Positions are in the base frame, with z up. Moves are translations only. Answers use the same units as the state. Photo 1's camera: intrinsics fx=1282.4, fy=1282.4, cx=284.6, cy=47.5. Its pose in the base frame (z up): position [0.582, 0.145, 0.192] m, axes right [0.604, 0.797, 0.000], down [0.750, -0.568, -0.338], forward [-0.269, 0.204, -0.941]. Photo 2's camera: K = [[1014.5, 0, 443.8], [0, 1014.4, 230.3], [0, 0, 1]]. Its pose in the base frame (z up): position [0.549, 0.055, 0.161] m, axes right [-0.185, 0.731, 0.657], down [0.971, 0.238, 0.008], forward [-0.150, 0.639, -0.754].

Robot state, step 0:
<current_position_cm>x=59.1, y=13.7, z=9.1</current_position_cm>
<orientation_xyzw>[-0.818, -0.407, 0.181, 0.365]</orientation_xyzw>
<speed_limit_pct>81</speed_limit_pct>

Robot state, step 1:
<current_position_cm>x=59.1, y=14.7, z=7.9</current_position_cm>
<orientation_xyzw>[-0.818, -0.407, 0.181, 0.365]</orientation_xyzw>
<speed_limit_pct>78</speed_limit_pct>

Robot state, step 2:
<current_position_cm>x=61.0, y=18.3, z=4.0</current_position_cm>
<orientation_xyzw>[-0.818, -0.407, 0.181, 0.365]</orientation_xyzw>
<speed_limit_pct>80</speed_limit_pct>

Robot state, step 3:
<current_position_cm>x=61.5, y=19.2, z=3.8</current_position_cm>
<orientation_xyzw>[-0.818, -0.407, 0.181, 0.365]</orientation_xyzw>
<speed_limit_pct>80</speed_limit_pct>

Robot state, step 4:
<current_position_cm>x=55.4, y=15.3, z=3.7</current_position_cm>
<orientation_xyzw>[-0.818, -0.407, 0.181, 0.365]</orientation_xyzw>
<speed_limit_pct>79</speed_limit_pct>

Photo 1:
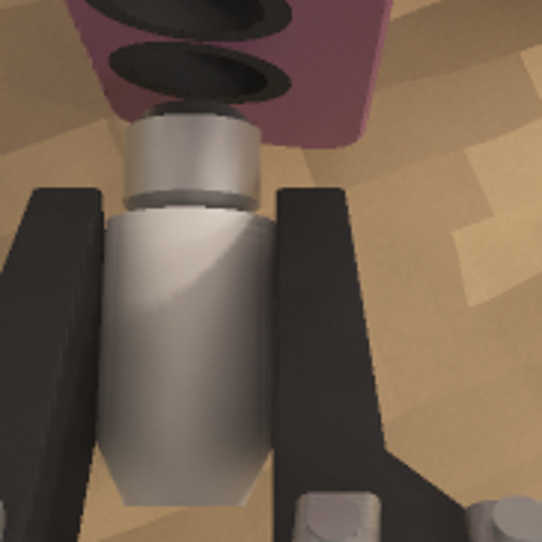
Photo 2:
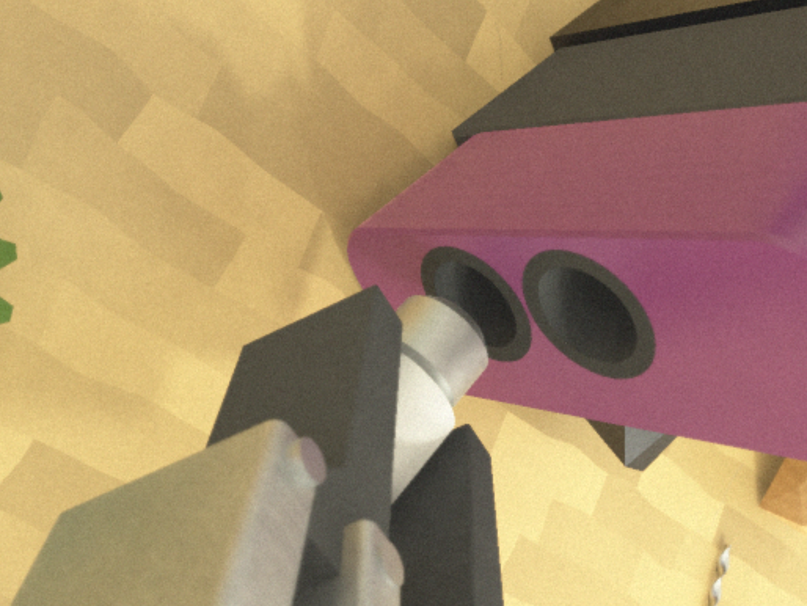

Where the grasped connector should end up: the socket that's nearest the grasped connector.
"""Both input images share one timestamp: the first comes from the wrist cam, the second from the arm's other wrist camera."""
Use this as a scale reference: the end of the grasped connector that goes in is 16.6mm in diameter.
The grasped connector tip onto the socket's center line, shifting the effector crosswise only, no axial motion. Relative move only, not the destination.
x=0.0, y=0.0, z=0.0
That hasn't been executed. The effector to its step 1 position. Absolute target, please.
x=59.1, y=14.7, z=7.9
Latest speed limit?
79%
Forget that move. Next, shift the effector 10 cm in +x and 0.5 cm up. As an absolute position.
x=65.4, y=15.3, z=4.2
